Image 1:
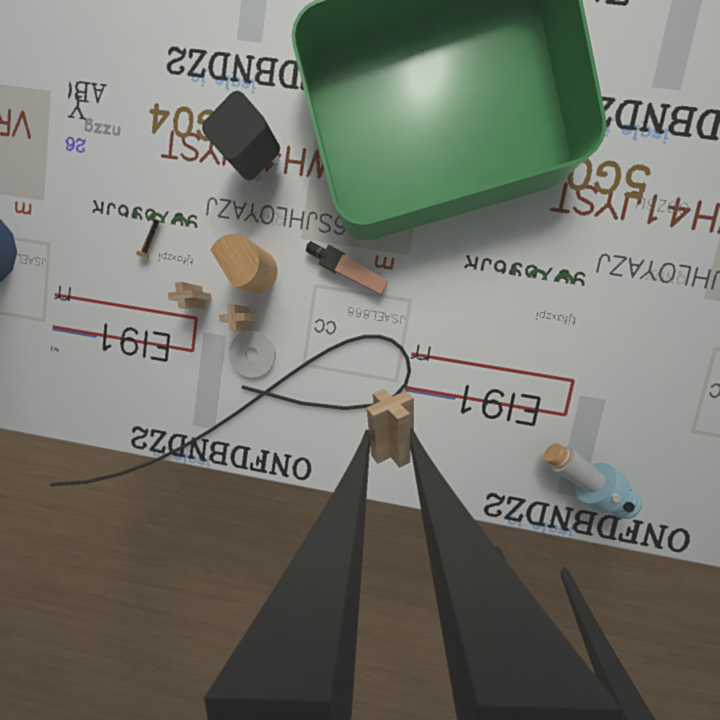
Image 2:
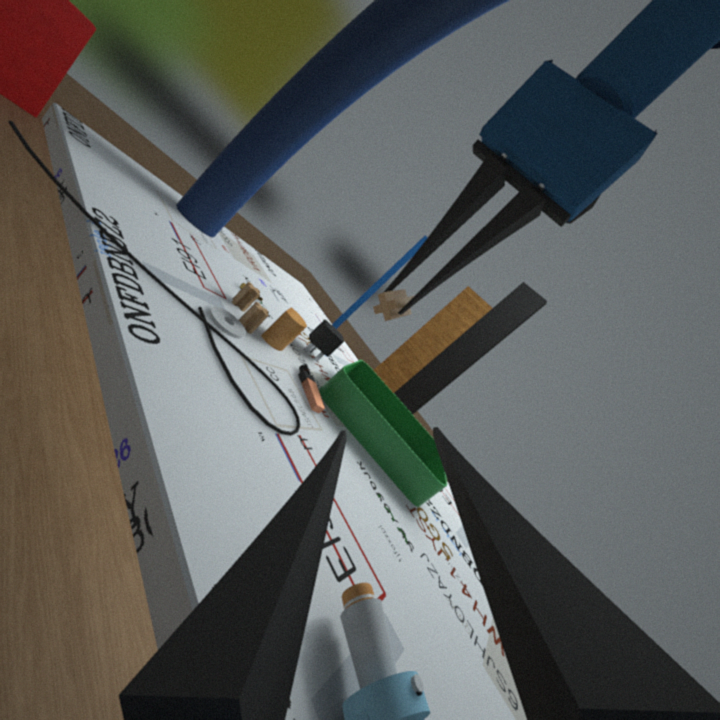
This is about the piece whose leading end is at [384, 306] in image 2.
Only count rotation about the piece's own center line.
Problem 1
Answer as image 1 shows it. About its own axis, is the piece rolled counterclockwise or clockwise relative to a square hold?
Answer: Counterclockwise
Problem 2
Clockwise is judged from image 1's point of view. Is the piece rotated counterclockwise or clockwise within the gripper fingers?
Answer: Counterclockwise
